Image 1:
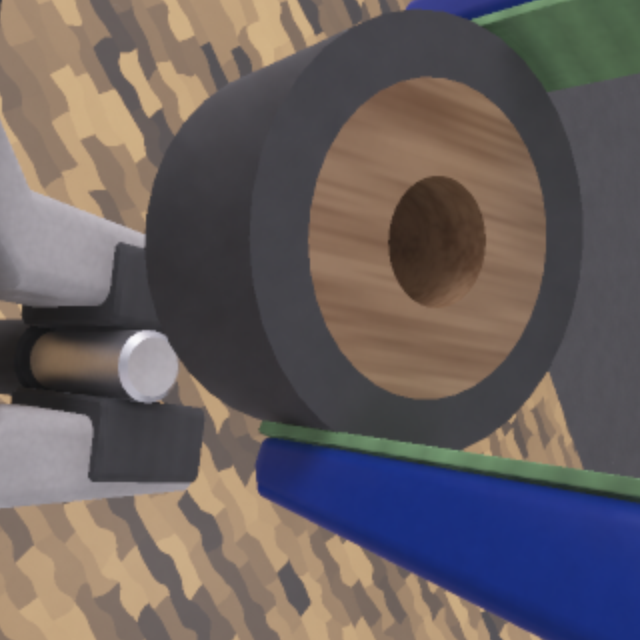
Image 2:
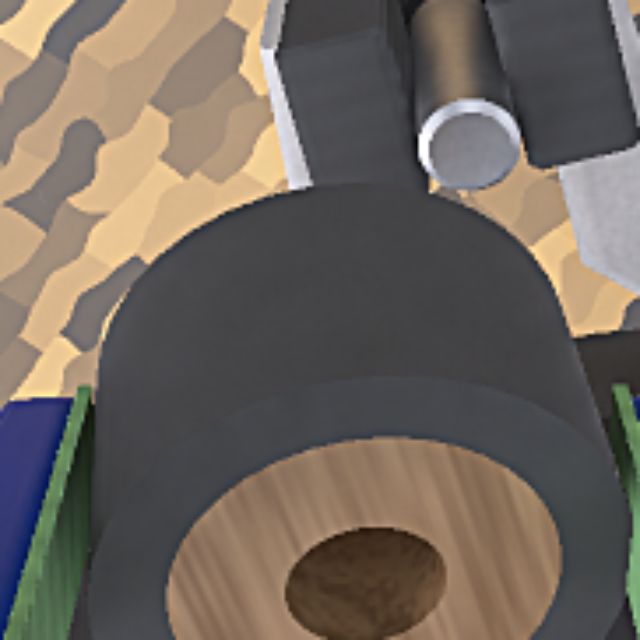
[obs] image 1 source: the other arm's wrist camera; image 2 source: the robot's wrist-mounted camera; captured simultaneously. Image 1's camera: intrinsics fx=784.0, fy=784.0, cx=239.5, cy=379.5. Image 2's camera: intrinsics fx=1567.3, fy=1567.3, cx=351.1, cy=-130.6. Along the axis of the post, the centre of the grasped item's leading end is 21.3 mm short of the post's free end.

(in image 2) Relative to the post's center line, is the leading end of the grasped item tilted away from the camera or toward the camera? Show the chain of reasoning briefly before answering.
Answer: Leading end at x=334, y=366
10 mm back along its center line: x=353, y=495
If it were straight, that would be at x=332, y=476
The difference has a component of 22.1 px away from the camera
At about 15.04 px/mm, that's 22.1 / 15.04 = 1.5 mm
Its rear end leans asin(1.5 / 10) = 9° that way, so its leading end points toward the camera
Final answer: toward

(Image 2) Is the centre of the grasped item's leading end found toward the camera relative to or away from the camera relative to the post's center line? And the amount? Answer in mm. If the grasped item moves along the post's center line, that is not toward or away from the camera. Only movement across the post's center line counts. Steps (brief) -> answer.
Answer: Image 2: leading end at x=334, y=366, post at x=470, y=150
Image 1: leading end at x=301, y=251, post at x=153, y=366
Let g be the gap along the axis, d the offset away from image 2's camera, and s the offset to the right in image 2
s ≈ -10.0 mm
In image 2 it looks 11.7 mm out along the axis: 0.47 g + 0.88 d + 0.08 s = 11.7
In image 1 it looks 11.6 mm out along the axis: 0.55 g - 0.81 d - 0.21 s = 11.6
Solving: g = 21.4 mm, d = 2.8 mm
Final answer: 2.8 mm away

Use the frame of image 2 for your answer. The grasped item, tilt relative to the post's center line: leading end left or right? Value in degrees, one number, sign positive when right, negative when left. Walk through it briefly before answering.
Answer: Leading end at x=334, y=366
10 mm back along its center line: x=353, y=495
If it were straight, that would be at x=332, y=476
The difference has a component of 18.9 px right
At about 18.03 px/mm, that's 18.9 / 18.03 = 1.0 mm
Its rear end leans asin(1.0 / 10) = 6° that way, so its leading end points left
Final answer: -6
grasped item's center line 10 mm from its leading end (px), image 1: x=379, y=246
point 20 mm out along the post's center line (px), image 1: x=284, y=375
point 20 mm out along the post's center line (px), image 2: x=494, y=305
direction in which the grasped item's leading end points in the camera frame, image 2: [-0.11, -0.43, 0.89]
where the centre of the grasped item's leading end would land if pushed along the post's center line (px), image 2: x=337, y=192
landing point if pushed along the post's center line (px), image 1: x=158, y=266
